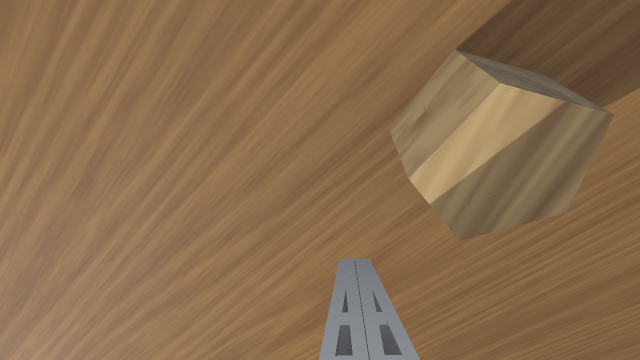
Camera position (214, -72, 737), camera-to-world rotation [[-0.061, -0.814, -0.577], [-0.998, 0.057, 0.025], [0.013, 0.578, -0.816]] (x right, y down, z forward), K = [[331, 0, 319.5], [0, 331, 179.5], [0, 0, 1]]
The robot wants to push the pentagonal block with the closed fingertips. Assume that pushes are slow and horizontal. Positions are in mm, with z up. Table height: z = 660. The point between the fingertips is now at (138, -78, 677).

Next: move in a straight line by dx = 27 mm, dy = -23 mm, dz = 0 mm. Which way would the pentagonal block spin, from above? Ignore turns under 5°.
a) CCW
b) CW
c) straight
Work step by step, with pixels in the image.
The push goes from (353, 275) to (450, 195).
In the image, it goes mostly right.
The center of mass is at (483, 145). Projected to the push's height, it's at (494, 158).
The push's line passes through the center of mass.
Pushing right, through the center of mass, slides it with almost no turn.
Answer: c
